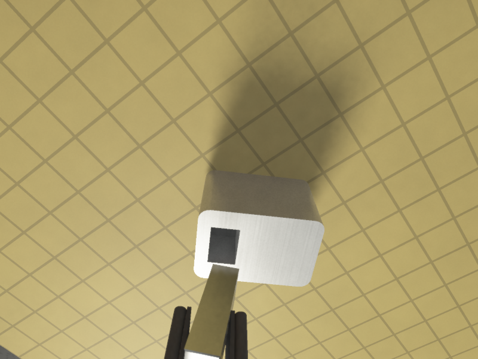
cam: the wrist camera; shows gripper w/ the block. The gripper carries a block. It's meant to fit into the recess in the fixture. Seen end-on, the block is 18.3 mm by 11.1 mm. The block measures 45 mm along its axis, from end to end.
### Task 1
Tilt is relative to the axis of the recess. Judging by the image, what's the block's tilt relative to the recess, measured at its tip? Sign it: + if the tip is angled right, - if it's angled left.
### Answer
7.7°
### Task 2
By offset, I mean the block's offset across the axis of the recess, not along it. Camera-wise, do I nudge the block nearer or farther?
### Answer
nearer
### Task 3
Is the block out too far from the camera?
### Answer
Yes
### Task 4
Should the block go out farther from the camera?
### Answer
No
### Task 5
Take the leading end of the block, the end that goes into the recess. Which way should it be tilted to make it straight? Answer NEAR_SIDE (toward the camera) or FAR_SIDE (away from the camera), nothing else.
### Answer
NEAR_SIDE
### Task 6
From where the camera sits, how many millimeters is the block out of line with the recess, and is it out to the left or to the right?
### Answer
1.1 mm, to the right
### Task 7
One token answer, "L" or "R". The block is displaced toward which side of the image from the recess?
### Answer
R
